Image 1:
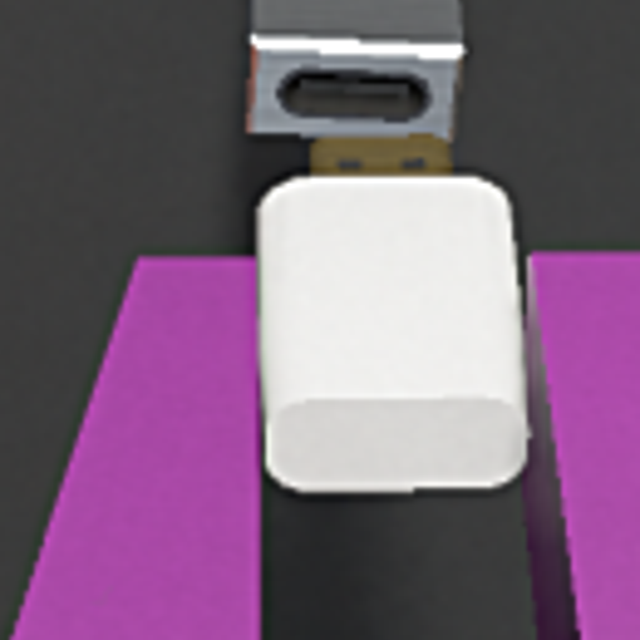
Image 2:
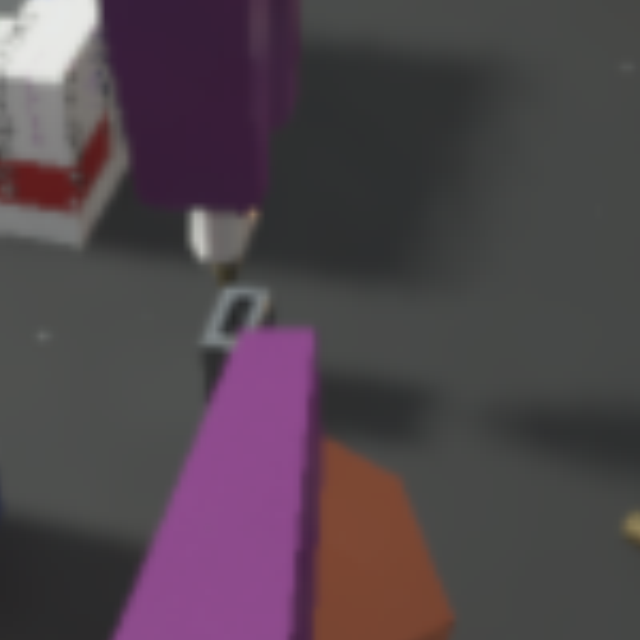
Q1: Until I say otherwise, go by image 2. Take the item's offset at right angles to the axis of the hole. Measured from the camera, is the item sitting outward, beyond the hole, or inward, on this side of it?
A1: Outward
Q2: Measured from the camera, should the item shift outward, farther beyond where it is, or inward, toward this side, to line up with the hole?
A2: Inward
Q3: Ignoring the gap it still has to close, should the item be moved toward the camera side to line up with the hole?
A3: Yes
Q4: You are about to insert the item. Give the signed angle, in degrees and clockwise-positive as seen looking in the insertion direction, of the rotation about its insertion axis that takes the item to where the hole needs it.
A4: +4°
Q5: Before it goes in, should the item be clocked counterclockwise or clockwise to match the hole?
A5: clockwise
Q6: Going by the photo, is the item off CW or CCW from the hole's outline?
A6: It's off 4° CCW.
